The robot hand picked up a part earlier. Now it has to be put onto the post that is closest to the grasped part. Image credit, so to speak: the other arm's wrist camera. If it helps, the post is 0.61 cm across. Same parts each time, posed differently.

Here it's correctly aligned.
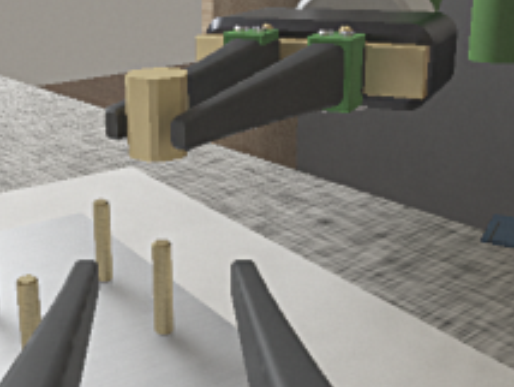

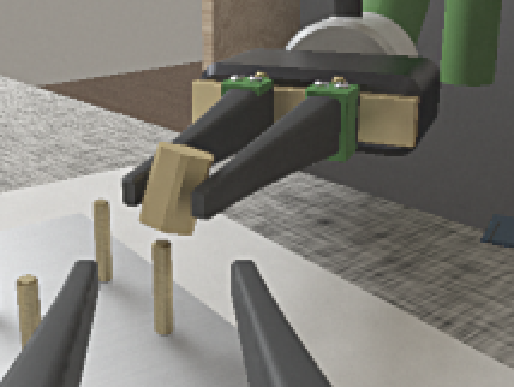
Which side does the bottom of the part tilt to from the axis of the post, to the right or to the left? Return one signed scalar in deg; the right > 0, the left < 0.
-16

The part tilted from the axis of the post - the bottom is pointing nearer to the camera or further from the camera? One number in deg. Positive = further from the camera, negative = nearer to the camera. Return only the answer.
-8

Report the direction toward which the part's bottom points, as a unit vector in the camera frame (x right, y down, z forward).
[-0.25, 0.96, 0.12]

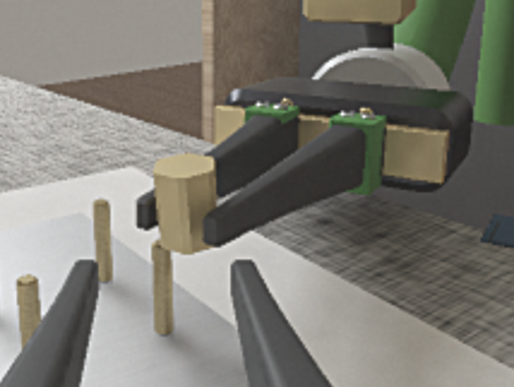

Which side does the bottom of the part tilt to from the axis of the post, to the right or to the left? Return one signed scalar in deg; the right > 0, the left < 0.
4

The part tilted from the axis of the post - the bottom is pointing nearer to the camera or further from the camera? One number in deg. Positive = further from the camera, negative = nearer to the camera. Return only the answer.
5

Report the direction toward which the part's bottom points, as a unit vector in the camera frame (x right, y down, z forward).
[0.09, 0.94, 0.33]

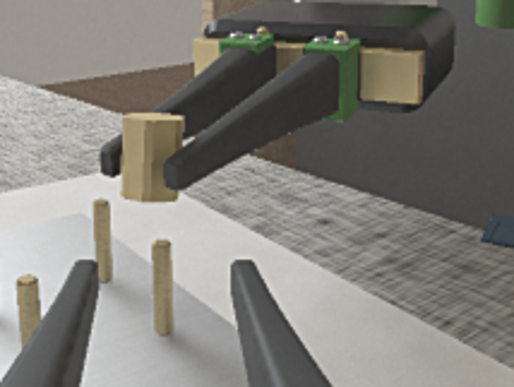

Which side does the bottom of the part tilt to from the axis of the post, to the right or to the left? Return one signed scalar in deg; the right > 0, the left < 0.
-4

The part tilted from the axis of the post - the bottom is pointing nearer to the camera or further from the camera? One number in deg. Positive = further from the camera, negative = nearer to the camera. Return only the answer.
-7

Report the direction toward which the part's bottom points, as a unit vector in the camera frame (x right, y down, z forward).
[-0.04, 0.99, 0.14]

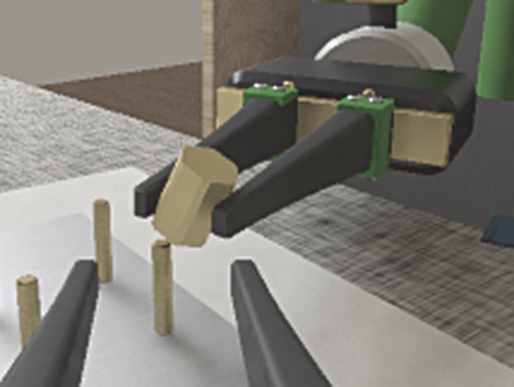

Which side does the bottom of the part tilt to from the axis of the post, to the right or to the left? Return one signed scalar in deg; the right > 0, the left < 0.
-22

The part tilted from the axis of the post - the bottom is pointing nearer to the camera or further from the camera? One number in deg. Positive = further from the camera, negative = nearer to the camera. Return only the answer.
15

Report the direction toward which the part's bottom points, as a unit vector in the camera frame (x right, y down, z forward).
[-0.35, 0.81, 0.46]
